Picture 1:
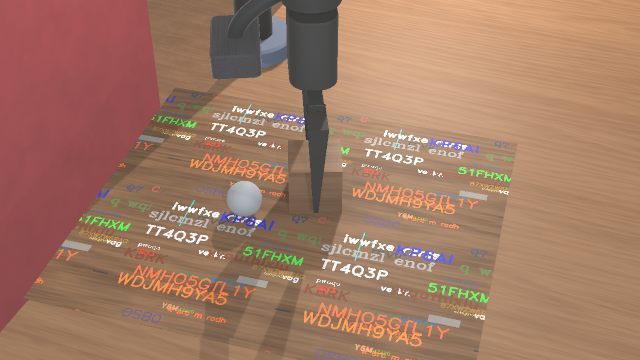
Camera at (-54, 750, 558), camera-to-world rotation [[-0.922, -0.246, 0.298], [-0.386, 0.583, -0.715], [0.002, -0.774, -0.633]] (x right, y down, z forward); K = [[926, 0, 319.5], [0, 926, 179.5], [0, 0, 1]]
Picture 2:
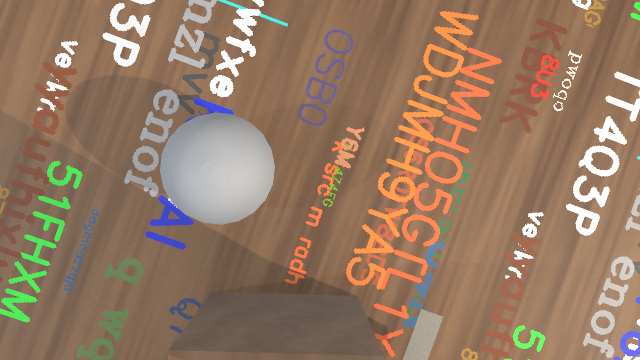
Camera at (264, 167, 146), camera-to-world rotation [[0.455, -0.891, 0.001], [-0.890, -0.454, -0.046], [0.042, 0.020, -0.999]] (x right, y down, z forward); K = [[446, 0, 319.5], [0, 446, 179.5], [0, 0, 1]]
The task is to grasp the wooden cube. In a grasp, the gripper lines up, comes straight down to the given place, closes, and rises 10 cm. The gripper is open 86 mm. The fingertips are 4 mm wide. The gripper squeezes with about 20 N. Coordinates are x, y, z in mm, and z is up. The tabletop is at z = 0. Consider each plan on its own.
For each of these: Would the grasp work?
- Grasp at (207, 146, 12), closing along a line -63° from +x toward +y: Yes
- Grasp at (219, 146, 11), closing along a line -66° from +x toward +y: Yes
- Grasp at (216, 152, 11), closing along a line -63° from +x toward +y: Yes
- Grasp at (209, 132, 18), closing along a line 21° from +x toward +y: Yes
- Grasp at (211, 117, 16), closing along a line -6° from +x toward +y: No
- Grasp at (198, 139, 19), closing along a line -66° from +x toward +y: Yes
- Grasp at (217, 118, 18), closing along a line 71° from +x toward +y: No
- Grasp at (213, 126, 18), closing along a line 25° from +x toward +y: Yes
